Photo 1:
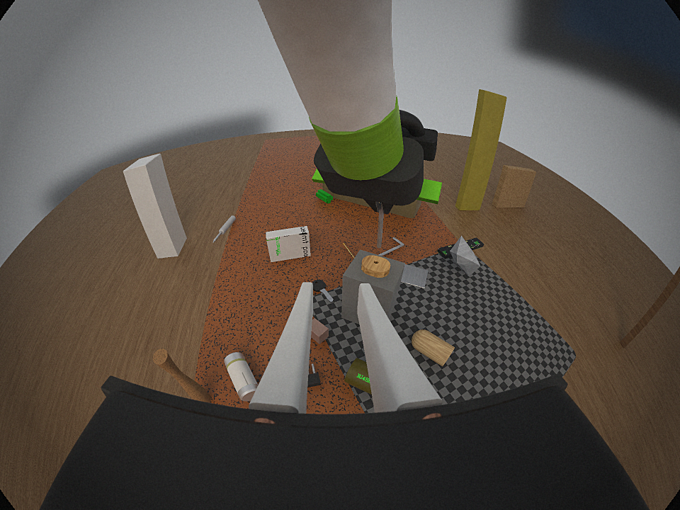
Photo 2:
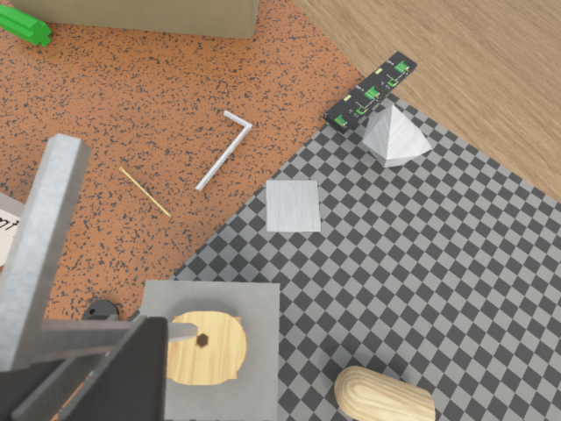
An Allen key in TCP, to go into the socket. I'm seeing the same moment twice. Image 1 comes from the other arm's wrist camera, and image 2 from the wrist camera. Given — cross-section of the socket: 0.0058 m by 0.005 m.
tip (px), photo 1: [378, 247]
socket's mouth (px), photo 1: [376, 261]
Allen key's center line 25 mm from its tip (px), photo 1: [380, 229]
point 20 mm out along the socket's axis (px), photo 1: [377, 249]
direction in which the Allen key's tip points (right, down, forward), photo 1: [0.03, 0.78, 0.62]
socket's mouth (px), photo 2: [201, 340]
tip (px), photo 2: [191, 331]
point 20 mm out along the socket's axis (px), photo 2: [190, 342]
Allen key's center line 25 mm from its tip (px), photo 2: [167, 332]
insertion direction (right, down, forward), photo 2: [-0.05, 0.36, 0.93]
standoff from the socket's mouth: 20.8 mm
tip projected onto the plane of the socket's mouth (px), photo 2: [202, 330]
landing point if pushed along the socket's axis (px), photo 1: [377, 260]
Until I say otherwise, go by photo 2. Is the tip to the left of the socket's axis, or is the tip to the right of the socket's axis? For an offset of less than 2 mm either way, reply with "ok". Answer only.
ok
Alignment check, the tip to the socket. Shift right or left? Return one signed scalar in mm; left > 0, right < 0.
0.0
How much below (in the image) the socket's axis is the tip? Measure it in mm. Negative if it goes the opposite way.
-3.8
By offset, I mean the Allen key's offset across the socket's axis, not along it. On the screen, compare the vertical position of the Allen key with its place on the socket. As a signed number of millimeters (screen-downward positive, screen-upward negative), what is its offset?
-3.8 mm
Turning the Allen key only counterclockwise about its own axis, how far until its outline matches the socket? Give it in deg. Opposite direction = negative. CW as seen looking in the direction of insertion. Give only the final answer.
0
